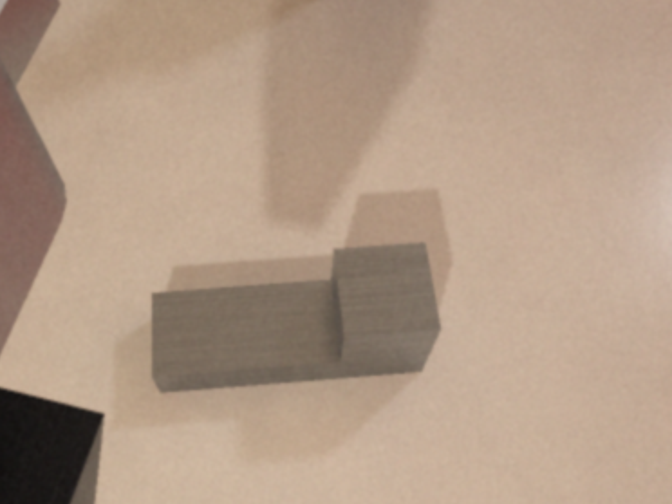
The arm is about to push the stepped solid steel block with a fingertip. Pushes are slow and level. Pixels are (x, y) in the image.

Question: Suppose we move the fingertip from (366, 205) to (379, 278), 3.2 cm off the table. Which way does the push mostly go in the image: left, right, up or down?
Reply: down

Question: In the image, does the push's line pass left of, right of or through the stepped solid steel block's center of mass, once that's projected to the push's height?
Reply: Right of it

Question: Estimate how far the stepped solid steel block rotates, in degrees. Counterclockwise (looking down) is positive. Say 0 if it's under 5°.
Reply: -20
